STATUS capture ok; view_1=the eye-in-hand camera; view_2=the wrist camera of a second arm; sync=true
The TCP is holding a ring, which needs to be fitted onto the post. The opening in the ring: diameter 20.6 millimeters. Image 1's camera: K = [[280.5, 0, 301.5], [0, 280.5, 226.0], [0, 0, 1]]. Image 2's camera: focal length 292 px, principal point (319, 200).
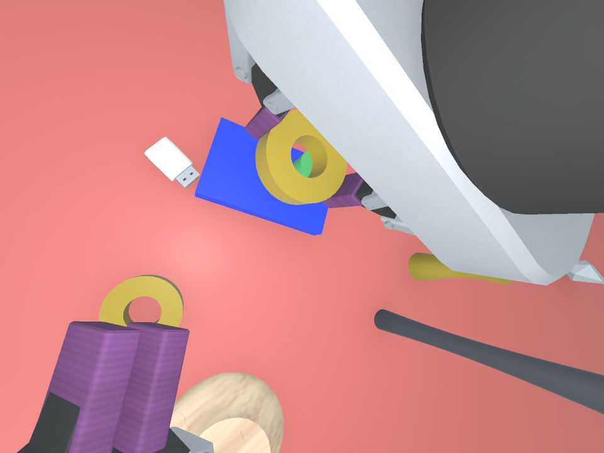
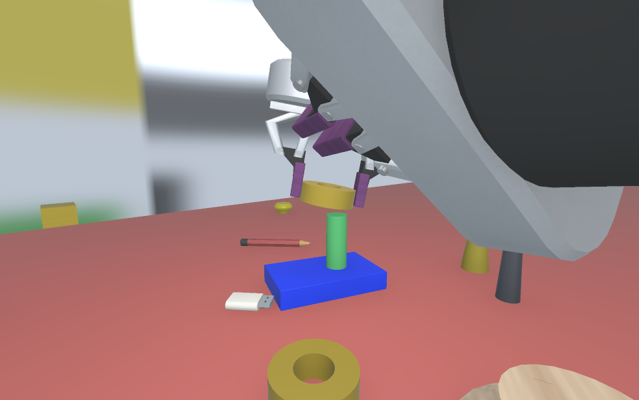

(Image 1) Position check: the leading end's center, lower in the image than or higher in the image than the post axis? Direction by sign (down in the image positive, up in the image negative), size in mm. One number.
5.1

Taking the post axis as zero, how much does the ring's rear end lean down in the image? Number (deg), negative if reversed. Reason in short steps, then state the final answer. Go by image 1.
Leading end at (295, 162)
10 mm back along its center line: (304, 158)
If it were straight, that would be at (302, 156)
The difference has a component of 2.0 px down in the image
At about 1.94 px/mm, that's 2.0 / 1.94 = 1.0 mm
Its rear end leans asin(1.0 / 10) = 6° that way, so its leading end points up in the image
So: 6

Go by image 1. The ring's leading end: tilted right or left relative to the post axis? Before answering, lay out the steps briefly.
Leading end at (295, 162)
10 mm back along its center line: (304, 158)
If it were straight, that would be at (302, 156)
The difference has a component of 2.5 px right
At about 1.89 px/mm, that's 2.5 / 1.89 = 1.3 mm
Its rear end leans asin(1.3 / 10) = 7° that way, so its leading end points left
So: Left

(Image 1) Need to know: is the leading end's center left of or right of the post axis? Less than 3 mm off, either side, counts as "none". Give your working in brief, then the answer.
Leading end at (295, 162), post at (315, 164)
Gap along the axis ≈ 12.5 mm
Pushed straight on, it lands at (288, 169)
Its miss has a component of 27.2 px left
Scale that way ≈ 1.61 px/mm
Offset = 27.2 / 1.61 = 16.9 mm
So: Left
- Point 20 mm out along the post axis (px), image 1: (330, 152)
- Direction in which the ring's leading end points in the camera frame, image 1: [-0.47, -0.01, 0.88]
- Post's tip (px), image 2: (336, 214)
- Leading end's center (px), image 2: (325, 203)
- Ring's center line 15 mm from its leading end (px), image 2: (329, 185)
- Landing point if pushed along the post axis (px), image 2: (325, 217)
